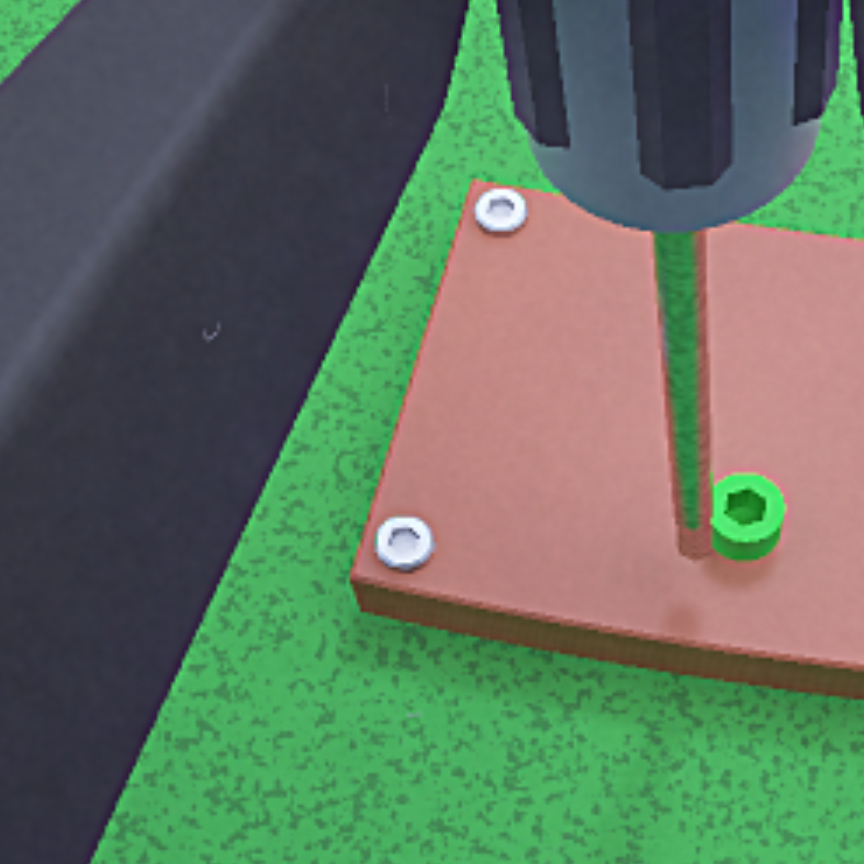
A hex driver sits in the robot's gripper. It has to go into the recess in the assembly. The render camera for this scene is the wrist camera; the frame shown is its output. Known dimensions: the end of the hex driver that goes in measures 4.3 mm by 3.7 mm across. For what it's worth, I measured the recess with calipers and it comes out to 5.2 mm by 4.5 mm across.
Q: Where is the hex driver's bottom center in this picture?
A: (695, 545)
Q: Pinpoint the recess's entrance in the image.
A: (745, 507)
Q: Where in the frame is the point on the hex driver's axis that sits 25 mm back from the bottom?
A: (690, 453)
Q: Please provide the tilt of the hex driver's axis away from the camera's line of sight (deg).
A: 22
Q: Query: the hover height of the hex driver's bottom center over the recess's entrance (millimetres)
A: 2.8
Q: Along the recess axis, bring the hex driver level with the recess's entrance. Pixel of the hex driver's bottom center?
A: (694, 555)
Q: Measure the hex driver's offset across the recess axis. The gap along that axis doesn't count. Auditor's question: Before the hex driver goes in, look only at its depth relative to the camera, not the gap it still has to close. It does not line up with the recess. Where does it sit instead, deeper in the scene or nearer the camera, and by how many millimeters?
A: Nearer the camera, 6.7 mm
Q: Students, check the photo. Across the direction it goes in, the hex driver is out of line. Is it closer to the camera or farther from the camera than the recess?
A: Closer
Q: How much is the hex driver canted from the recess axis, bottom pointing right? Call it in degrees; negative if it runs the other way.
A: 2
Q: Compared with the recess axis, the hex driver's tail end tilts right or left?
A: left
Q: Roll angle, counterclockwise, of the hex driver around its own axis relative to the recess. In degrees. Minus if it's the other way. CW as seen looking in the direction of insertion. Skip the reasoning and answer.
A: 9
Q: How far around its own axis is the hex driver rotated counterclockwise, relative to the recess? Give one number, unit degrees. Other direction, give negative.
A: 9
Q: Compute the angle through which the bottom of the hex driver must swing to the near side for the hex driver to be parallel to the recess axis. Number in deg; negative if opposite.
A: 1
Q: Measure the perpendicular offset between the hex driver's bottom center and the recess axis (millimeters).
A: 8.5
